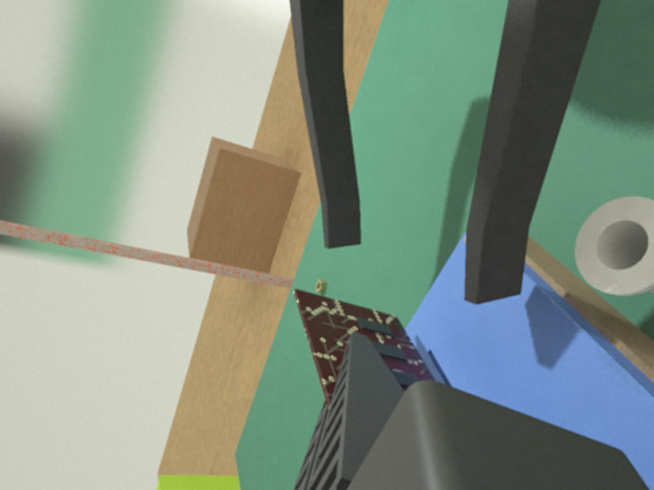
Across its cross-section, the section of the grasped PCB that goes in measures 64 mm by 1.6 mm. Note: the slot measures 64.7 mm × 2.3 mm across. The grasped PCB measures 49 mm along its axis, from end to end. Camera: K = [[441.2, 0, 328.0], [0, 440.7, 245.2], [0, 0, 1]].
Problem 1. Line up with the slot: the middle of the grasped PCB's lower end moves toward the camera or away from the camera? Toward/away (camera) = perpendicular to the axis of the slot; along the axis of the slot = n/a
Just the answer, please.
toward
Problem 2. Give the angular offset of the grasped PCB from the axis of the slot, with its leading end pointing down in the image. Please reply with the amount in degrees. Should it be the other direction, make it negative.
4
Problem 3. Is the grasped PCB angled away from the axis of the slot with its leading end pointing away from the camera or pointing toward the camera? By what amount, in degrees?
2° away
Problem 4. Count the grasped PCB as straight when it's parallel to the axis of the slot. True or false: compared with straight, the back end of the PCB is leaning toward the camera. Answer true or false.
true
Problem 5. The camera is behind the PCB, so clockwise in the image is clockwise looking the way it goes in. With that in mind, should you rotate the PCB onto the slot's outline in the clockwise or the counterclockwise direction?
Rotate it in the clockwise direction.
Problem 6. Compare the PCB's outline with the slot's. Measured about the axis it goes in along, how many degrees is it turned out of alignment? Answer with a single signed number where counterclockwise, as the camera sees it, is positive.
+4 degrees
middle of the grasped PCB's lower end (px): (427, 369)
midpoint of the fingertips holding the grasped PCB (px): (353, 346)
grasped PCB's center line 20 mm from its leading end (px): (383, 359)
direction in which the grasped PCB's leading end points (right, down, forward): [0.87, 0.28, 0.40]
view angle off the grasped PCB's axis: 51°
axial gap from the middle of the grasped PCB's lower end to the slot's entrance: 10.4 mm
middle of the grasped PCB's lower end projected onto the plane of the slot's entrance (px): (449, 372)
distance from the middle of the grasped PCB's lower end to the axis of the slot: 17.9 mm
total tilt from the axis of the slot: 4°
